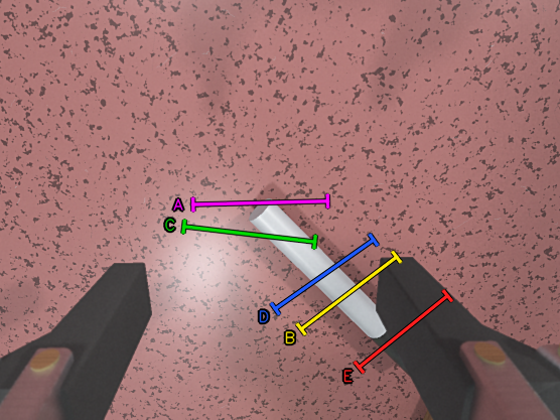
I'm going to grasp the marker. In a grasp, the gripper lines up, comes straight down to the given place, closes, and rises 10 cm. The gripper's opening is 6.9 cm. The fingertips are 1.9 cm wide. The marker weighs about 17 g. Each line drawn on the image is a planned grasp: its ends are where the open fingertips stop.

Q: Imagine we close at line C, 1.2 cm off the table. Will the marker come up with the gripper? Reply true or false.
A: false
